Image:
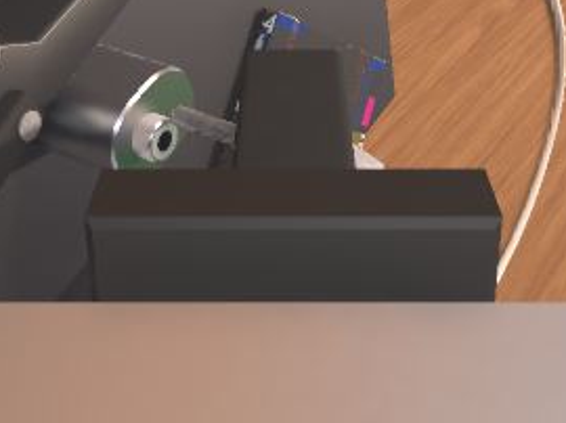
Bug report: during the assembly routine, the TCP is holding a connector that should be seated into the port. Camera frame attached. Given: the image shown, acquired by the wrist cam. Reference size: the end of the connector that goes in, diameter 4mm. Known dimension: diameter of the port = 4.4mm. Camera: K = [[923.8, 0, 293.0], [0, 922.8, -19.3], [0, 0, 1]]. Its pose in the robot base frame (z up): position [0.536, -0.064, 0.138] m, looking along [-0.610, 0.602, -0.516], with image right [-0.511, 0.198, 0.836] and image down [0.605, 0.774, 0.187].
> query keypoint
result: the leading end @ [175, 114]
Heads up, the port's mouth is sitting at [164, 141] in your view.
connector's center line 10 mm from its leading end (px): [216, 128]
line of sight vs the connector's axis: 54 degrees
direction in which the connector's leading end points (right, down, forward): [-0.84, -0.19, 0.51]
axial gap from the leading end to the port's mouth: 1.1 mm
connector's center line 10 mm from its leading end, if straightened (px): [216, 128]
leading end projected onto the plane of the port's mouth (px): [171, 113]

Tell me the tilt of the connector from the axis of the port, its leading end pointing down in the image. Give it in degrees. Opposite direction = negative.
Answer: 0

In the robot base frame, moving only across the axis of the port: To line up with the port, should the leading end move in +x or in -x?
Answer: +x

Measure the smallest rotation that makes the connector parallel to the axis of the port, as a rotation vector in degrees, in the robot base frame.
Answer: [0, 0, 0]

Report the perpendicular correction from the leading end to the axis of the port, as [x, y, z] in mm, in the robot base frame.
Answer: [4.0, 3.8, 0.0]
